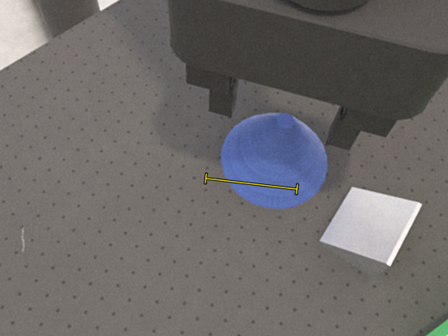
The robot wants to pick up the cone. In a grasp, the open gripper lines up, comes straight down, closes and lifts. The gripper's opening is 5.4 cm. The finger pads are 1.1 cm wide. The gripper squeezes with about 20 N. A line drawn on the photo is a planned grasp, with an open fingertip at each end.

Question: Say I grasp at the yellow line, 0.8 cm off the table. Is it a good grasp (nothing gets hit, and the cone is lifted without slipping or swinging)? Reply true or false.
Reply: false
